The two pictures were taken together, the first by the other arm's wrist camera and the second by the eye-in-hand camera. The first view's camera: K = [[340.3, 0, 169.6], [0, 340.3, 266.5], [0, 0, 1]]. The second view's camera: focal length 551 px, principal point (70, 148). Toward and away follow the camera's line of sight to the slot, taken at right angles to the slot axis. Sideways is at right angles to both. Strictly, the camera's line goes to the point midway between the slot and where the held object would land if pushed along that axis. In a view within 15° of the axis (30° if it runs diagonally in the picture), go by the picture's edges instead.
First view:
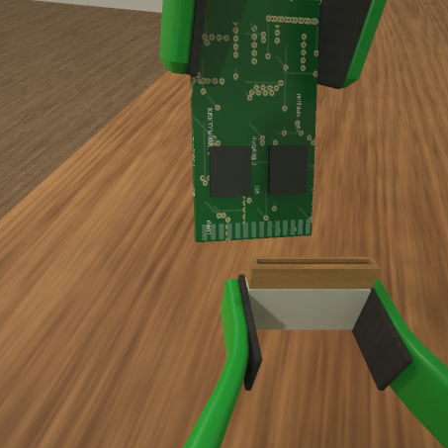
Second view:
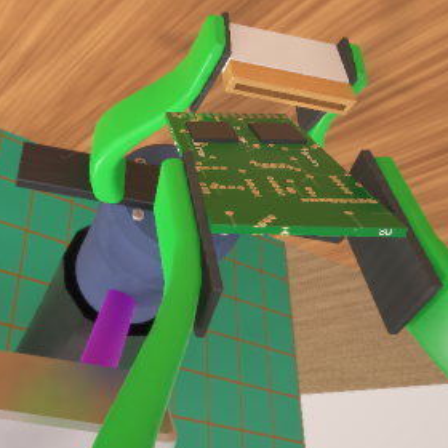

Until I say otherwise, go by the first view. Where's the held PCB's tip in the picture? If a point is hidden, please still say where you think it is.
(254, 238)

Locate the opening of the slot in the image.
(314, 261)

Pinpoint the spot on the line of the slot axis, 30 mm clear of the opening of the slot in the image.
(351, 144)

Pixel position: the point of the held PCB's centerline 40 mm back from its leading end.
(255, 54)

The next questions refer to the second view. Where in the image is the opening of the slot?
(290, 97)

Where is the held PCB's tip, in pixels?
(224, 115)

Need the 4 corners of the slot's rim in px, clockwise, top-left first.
(236, 83), (347, 105), (342, 111), (233, 89)

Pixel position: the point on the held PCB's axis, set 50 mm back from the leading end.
(295, 213)

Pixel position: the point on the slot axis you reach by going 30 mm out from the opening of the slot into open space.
(314, 191)

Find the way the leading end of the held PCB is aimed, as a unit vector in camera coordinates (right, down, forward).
[0.03, -0.37, 0.93]

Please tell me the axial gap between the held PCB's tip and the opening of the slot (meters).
0.009 m

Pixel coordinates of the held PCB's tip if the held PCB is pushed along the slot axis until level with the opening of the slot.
(221, 91)

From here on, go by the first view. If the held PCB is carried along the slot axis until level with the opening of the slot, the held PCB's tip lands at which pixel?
(249, 267)

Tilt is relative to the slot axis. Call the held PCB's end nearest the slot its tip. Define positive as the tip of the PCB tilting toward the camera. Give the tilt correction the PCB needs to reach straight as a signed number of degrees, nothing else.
-25

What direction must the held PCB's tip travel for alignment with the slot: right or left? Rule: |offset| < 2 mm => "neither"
Right

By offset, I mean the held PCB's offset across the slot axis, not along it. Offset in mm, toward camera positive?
9 mm

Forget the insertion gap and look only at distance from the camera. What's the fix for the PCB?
Move it away from the camera.

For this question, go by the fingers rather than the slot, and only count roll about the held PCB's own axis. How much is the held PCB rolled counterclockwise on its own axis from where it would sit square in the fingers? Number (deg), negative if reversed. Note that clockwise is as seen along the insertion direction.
-1

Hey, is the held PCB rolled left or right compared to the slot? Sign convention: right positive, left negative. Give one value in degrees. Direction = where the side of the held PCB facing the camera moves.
12

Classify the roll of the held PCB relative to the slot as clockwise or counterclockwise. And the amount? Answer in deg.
Counterclockwise, 12°

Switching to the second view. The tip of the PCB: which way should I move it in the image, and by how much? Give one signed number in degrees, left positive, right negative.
-12°

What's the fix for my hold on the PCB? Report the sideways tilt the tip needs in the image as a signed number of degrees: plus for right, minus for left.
12°
